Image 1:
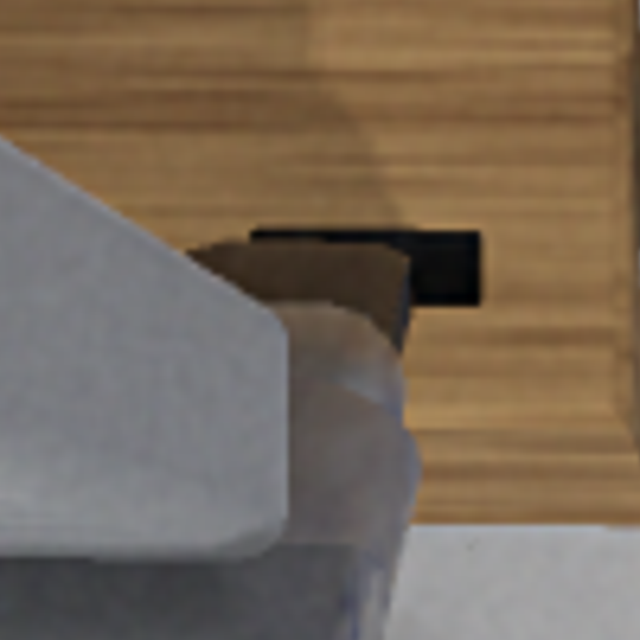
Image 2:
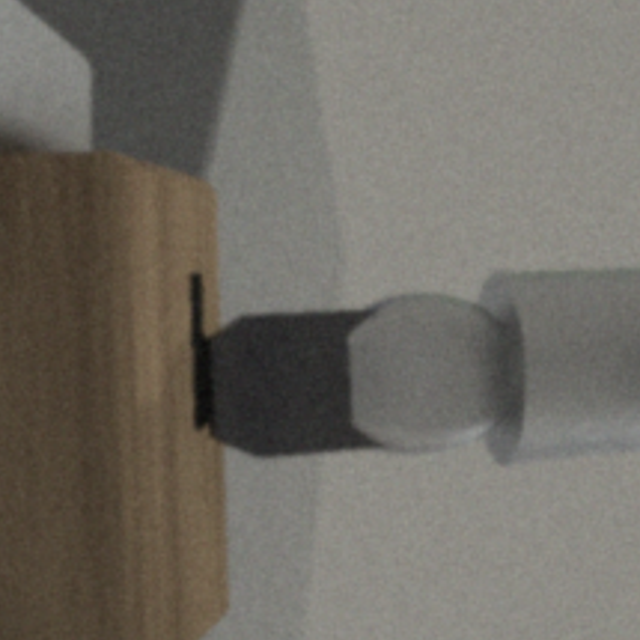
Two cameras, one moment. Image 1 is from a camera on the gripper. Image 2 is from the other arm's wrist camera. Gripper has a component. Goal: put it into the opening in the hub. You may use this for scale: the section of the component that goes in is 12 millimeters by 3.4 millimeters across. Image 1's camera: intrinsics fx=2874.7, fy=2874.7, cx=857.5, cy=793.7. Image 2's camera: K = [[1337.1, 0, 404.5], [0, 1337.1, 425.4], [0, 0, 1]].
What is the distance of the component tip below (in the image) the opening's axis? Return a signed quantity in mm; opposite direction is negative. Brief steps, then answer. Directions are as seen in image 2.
Tip at [209, 388], opening at [198, 351]
Gap along the axis ≈ 0.9 mm
Pushed straight in, it lands at [199, 388]
Its miss has a component of 37.3 px down in the image
Scale that way ≈ 12.12 px/mm
Offset = 37.3 / 12.12 = 3.1 mm
Answer: 3.1
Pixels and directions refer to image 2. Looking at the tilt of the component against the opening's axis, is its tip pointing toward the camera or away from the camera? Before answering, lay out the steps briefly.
If it were straight, the component would be seen about 75° from end-on
It's seen about 107° from end-on
Its tail end leans 107 - 75 = 32° away from the camera, so its tip points toward the camera
Answer: toward
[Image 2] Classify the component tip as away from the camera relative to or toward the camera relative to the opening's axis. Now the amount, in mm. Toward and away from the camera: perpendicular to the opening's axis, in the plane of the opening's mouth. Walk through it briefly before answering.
Image 2: tip at [209, 388], opening at [198, 351]
Image 1: tip at [308, 261], opening at [366, 267]
Let g be the gap along the axis, d the offset away from image 2's camera, and s the offset downward in image 2
s ≈ 3.1 mm
In image 2 it looks 0.9 mm out along the axis: 0.97 g + 0.26 d = 0.9
In image 1 it looks 2.0 mm out along the axis: 0.25 g - 0.75 d + 0.61 s = 2.0
Solving: g = 0.9 mm, d = 0.2 mm
Answer: 0.2 mm away
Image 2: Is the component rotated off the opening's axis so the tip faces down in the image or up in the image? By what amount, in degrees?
3° down
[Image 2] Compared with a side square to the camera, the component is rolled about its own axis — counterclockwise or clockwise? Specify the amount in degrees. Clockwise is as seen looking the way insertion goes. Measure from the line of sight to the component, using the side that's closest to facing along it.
3° counterclockwise
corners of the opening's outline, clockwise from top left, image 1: [249, 227], [483, 229], [483, 307], [248, 305]
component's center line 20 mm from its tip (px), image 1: [255, 400]
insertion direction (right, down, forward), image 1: [-0.02, 0.02, 1.00]
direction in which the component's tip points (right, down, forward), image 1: [-0.04, -0.50, 0.86]
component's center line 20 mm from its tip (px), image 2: [426, 374]
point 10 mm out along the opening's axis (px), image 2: [318, 350]
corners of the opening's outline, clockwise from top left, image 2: [188, 272], [202, 272], [207, 427], [194, 432]
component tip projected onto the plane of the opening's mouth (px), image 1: [310, 264]
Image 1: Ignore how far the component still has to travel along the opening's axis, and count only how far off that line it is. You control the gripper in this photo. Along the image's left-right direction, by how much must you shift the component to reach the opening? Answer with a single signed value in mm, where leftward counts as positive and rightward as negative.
-3.1 mm
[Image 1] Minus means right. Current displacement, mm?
3.1 mm
